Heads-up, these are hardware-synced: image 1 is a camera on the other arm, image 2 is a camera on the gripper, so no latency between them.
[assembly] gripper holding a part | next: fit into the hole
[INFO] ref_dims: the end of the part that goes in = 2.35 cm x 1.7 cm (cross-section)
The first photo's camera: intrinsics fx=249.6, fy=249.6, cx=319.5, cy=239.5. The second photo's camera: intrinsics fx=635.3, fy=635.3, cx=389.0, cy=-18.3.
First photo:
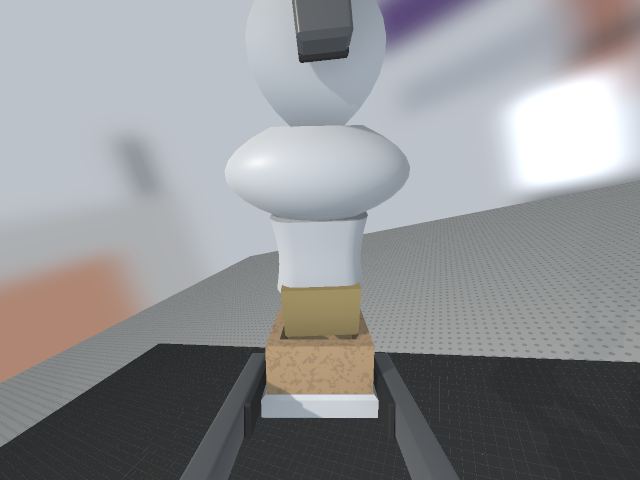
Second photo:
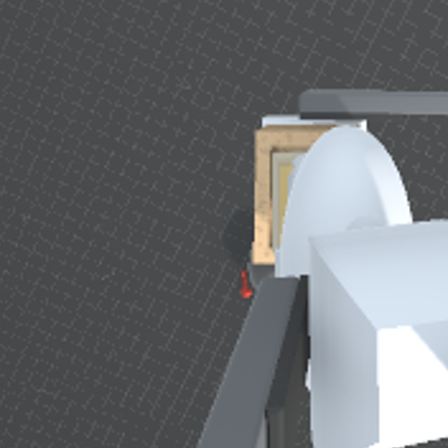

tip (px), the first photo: (321,318)
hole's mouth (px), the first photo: (319,324)
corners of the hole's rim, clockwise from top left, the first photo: (287,313), (352,313), (360,339), (279,339)
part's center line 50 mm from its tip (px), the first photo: (317,173)
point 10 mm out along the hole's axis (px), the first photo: (319,298)
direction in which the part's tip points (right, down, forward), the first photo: [0.02, 0.91, 0.41]
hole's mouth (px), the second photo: (306,196)
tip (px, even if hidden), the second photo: (305,197)
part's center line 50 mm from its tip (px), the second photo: (348,266)
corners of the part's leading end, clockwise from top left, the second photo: (273,154), (336,150), (338,239), (273,246)
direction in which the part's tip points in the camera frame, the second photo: [-0.28, 0.08, 0.96]
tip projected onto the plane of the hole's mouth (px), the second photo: (307,195)
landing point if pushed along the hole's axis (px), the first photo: (321,325)
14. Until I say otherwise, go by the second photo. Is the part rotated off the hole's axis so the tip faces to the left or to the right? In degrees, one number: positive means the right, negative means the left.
-15.4
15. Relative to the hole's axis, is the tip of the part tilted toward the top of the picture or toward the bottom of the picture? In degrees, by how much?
up, 1.1°
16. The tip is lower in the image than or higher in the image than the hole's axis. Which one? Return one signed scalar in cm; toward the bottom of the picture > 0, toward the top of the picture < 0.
-0.04
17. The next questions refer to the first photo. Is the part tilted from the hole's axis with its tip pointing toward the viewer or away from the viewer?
away
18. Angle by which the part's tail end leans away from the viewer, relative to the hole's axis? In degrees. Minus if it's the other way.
-15.4
